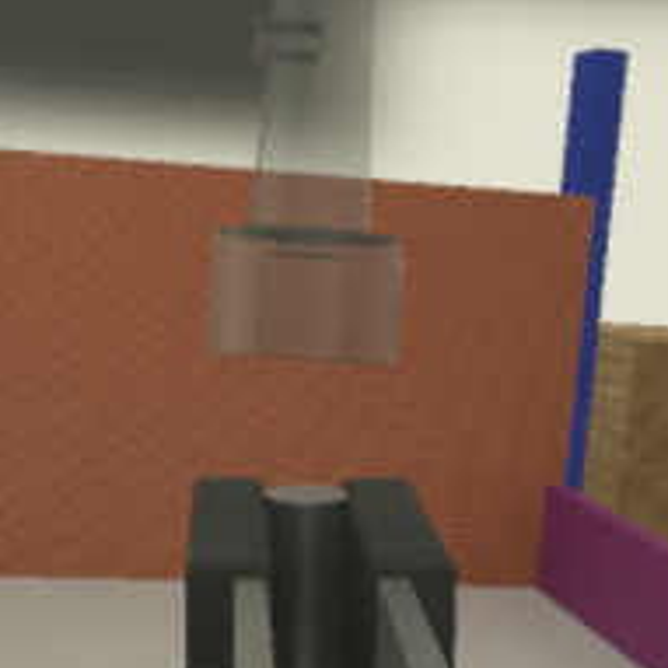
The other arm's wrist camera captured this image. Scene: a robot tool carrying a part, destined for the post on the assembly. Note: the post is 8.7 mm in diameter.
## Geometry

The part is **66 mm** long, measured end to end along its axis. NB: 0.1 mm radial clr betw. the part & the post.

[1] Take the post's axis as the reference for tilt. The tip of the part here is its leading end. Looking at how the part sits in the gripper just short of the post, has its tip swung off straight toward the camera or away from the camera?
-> Its tip has swung 7° toward the camera.
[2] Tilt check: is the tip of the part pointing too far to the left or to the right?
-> left
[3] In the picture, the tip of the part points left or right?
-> left
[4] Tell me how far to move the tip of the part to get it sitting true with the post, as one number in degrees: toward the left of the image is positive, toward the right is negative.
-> -3°
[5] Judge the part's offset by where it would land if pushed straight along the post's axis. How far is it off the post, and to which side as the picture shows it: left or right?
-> 0.6 mm to the left
